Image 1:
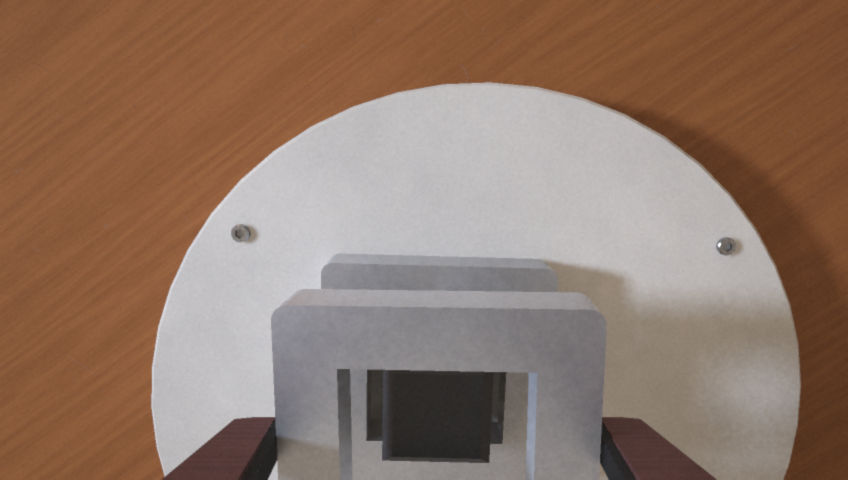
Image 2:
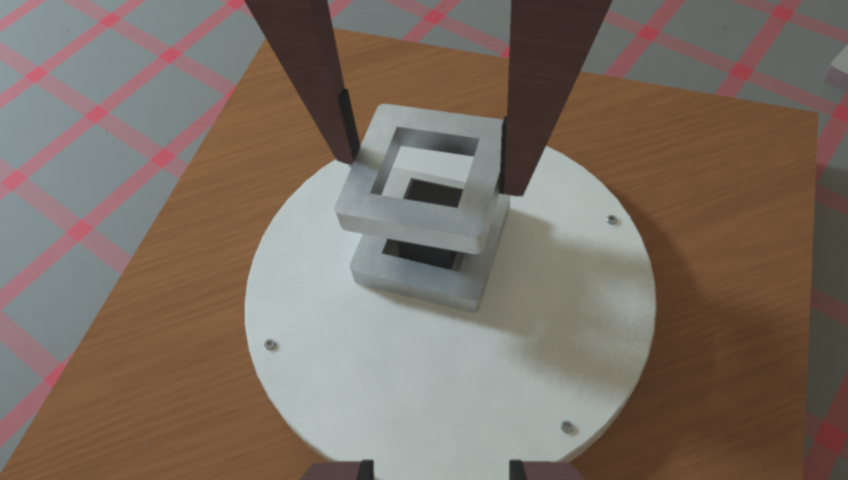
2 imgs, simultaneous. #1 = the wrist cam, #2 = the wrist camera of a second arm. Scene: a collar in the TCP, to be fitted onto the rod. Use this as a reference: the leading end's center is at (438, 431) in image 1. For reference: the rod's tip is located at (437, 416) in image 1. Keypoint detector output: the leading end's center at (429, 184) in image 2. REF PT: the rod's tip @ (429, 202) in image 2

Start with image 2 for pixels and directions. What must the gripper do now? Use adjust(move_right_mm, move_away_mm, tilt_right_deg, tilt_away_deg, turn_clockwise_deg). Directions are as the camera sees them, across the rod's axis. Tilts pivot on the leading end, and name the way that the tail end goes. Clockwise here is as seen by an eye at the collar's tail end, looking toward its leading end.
adjust(-0.7, -1.5, 3, -2, 2)
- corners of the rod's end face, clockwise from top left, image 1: (393, 373), (483, 375), (480, 458), (392, 456)
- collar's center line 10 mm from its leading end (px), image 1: (436, 463)
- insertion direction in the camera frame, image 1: [0.00, -0.17, 0.98]
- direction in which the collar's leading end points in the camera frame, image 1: [0.05, -0.16, 0.99]
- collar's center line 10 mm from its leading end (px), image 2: (425, 165)
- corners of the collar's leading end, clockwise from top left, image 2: (383, 122), (514, 141), (481, 256), (338, 230)
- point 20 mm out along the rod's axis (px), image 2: (425, 166)
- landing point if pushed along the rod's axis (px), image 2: (430, 198)
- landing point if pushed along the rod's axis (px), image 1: (437, 408)
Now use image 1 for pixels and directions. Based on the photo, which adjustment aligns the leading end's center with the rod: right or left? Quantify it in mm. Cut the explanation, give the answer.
0.1 mm left
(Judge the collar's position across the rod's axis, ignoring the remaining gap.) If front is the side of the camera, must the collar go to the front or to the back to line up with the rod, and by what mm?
To the back, 1.7 mm.
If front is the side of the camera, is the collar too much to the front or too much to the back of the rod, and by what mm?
Too much to the front, 1.7 mm.
